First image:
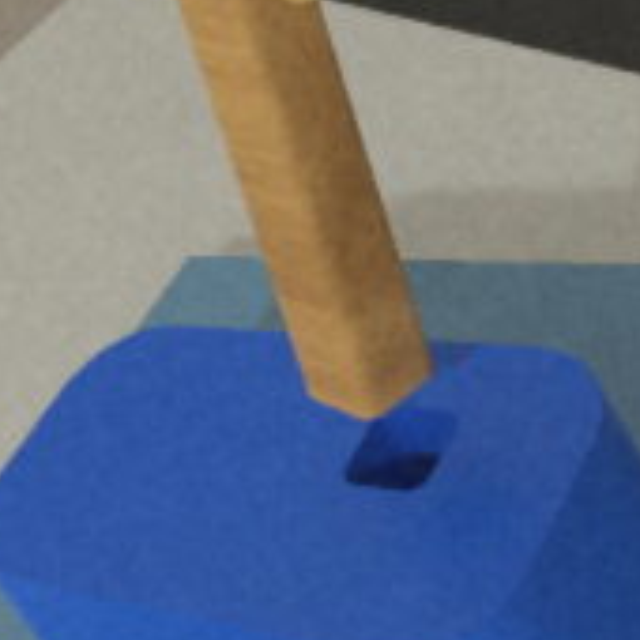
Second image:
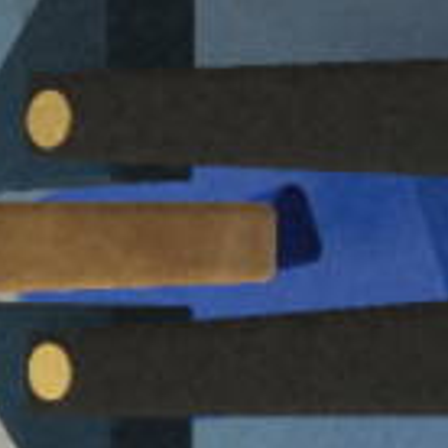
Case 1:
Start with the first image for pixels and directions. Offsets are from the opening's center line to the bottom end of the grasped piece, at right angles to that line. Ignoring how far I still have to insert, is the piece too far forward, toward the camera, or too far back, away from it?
It's too far forward.
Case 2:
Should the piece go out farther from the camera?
Yes
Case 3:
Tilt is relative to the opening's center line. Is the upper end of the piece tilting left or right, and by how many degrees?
Right, 13 degrees
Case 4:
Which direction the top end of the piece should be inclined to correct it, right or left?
It should be inclined to the left.
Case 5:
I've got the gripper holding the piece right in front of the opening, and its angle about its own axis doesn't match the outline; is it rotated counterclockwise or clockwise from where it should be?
It's rotated 12° clockwise from where it should be.
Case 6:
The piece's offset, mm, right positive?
1 mm
